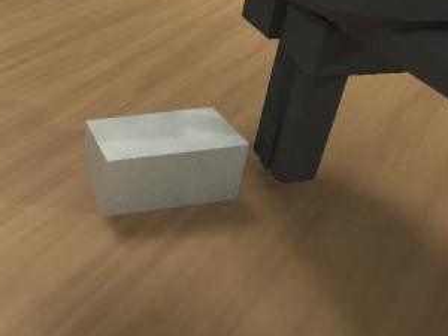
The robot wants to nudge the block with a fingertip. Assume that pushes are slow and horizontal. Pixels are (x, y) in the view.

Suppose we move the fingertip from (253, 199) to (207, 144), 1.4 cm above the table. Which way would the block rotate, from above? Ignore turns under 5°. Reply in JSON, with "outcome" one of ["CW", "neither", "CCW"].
{"outcome": "CCW"}
